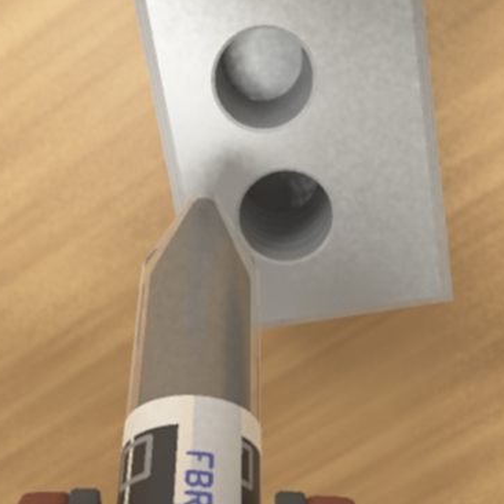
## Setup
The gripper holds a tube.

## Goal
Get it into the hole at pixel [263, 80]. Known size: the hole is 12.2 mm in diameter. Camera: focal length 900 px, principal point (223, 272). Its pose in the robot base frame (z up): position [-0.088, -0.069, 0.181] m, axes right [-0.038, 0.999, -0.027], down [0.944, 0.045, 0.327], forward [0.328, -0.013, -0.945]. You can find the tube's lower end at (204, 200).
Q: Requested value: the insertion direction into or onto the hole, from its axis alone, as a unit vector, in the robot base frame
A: [0.00, 0.00, -1.00]
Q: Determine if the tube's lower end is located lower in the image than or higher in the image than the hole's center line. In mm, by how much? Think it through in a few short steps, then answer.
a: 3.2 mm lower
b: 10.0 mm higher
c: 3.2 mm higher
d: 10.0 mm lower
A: Tip at (204, 200), hole at (263, 80)
Gap along the axis ≈ 20.2 mm
Pushed straight in, it lands at (211, 160)
Its miss has a component of 80.4 px down in the image
Scale that way ≈ 8.03 px/mm
Offset = 80.4 / 8.03 = 10.0 mm
Answer: d
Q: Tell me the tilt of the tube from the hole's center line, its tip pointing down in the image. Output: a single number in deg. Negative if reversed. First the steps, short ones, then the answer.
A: Tip at (204, 200)
30 mm back along its center line: (191, 456)
If it were straight, that would be at (185, 302)
The difference has a component of 177.6 px down in the image
At about 11.46 px/mm, that's 177.6 / 11.46 = 15.5 mm
Its tail end leans asin(15.5 / 30) = 31° that way, so its tip points up in the image
Answer: -31
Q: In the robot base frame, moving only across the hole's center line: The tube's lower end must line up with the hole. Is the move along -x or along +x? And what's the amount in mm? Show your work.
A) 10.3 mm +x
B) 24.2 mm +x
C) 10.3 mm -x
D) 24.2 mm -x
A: Move right ≈ 6.4 mm, along [-0.04, 1.00, 0.00]
Move down in the image ≈ -10.0 mm, along [1.00, 0.04, 0.00]
x: 6.4 × -0.04 + -10.0 × 1.0 = -10.3 mm
Answer: C
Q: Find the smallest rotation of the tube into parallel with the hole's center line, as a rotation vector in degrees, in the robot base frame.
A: [1, -31, 0]
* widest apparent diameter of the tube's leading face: 27 px
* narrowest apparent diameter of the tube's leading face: 19 px
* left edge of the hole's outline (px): (214, 79)
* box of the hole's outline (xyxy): [214, 28, 313, 129]
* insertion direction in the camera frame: [0.03, -0.33, 0.94]
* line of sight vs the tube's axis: 46°
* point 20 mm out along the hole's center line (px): (267, 104)
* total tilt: 31°
